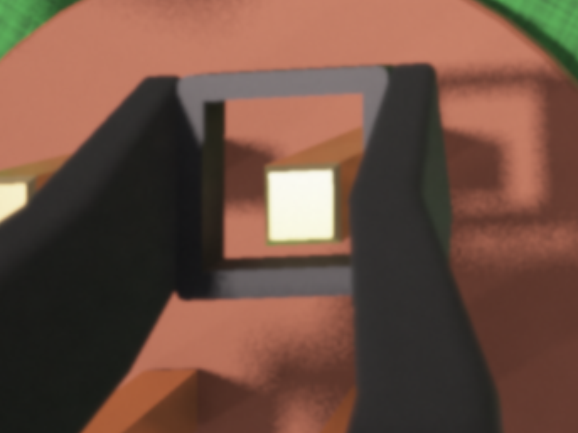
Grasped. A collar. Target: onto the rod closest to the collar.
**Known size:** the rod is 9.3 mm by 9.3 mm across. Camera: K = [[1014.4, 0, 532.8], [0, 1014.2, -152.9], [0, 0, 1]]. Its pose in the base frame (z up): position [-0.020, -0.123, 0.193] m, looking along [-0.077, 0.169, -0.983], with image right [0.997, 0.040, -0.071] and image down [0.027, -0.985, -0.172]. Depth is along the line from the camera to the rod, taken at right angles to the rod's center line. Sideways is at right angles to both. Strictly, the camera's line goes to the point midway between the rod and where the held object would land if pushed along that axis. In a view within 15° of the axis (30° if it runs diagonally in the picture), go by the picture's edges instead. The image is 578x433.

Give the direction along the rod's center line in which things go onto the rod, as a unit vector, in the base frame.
[0.00, 0.00, -1.00]
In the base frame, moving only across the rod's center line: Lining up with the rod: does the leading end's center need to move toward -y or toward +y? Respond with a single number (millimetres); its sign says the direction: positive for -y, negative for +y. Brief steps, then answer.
Move toward the bottom of the picture ≈ 3.3 mm, along [0.50, -0.87, 0.00]
Move away from the viewer ≈ 1.7 mm, along [-0.87, -0.50, 0.00]
y: 3.3 × -0.87 + 1.7 × -0.5 = -3.7 mm
Final answer: 3.7
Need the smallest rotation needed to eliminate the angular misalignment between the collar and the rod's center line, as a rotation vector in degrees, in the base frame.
[0, 0, 0]
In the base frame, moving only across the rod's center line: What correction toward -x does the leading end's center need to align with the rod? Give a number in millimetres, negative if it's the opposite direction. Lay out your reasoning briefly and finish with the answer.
Move toward the bottom of the picture ≈ 3.3 mm, along [0.50, -0.87, 0.00]
Move away from the viewer ≈ 1.7 mm, along [-0.87, -0.50, 0.00]
x: 3.3 × 0.5 + 1.7 × -0.87 = 0.2 mm
Final answer: -0.2
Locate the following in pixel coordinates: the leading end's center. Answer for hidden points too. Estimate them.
[301, 173]
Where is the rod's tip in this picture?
[300, 205]
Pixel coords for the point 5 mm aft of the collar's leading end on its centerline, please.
[288, 179]
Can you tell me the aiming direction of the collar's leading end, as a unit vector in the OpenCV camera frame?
[0.07, 0.17, 0.98]
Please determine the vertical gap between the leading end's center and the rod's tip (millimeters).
0.2
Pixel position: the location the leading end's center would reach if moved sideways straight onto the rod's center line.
[300, 205]
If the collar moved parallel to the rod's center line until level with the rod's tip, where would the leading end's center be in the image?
[301, 173]
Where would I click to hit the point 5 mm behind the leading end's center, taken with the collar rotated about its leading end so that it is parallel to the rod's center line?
[288, 179]
